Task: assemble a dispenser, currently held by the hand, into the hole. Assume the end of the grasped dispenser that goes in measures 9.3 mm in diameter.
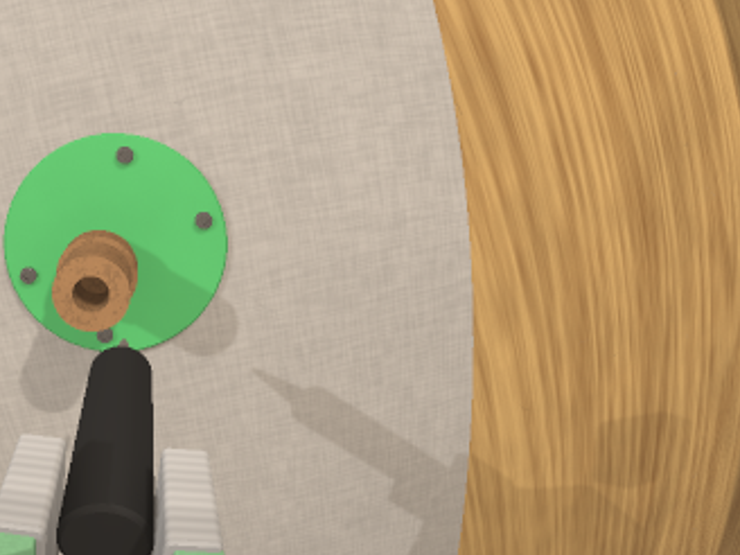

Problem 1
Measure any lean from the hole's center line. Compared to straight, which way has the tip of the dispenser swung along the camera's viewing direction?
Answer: Toward the camera
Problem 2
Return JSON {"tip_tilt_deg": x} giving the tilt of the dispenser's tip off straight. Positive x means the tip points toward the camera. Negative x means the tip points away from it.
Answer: {"tip_tilt_deg": 2.2}
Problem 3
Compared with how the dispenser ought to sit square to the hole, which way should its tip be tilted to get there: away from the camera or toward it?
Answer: Away from the camera
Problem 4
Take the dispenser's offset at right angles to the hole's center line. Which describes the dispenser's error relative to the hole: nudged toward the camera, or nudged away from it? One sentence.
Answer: It's nudged away from the camera.
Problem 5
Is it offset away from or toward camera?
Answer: Away
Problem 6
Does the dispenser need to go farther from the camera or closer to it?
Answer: Closer to the camera, by 10.1 mm.
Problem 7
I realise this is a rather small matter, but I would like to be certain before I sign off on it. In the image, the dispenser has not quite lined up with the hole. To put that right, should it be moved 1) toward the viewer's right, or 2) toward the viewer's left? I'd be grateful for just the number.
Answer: 2
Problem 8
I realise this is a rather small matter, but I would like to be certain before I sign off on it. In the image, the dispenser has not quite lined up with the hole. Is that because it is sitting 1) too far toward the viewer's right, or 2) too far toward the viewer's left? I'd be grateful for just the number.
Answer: 1
